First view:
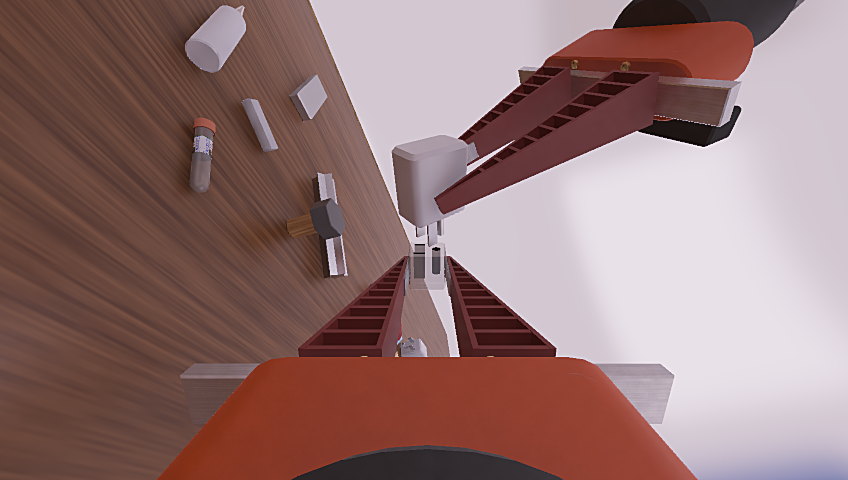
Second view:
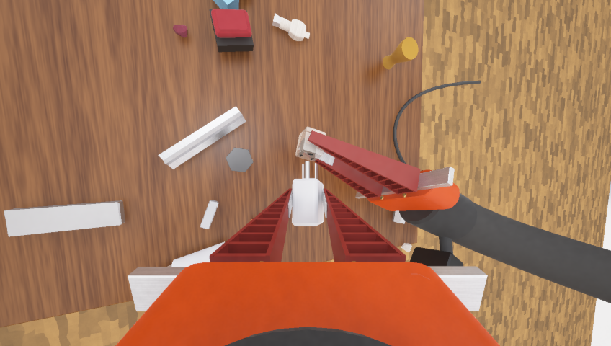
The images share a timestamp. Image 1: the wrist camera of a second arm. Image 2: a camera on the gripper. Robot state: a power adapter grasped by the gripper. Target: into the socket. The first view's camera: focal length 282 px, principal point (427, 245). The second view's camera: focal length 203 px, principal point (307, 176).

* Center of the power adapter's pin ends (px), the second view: (308, 162)
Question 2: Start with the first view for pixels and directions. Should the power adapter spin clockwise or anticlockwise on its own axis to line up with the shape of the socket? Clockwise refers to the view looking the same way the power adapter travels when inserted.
Clockwise
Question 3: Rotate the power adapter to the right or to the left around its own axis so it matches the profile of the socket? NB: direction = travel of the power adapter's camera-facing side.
Left
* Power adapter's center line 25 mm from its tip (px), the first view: (431, 202)
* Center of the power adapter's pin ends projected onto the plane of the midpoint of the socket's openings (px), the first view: (433, 249)
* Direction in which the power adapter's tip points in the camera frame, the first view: [0.04, 0.81, 0.58]
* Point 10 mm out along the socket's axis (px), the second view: (306, 165)
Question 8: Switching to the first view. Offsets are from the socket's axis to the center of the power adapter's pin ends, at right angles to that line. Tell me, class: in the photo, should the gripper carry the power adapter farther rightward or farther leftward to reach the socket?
It should carry it farther leftward.
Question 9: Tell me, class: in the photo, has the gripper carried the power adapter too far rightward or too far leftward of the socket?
It has carried it too far rightward.
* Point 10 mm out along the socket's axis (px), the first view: (427, 234)
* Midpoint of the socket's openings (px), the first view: (427, 249)
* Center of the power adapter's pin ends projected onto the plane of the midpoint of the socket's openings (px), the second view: (310, 154)
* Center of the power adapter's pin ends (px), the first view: (433, 237)
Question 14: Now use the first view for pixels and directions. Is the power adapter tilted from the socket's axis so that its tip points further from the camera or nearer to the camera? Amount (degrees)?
11 degrees further
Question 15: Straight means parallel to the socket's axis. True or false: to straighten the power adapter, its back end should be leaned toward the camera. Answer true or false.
false
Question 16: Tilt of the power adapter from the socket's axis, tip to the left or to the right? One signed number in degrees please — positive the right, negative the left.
2
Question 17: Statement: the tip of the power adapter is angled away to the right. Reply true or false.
true
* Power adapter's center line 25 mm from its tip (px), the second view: (308, 188)
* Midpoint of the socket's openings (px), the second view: (308, 156)
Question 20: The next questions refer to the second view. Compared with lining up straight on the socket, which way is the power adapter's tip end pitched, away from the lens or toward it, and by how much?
Toward the lens, 6°
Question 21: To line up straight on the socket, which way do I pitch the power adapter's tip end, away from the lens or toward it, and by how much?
Away from the lens, 6°
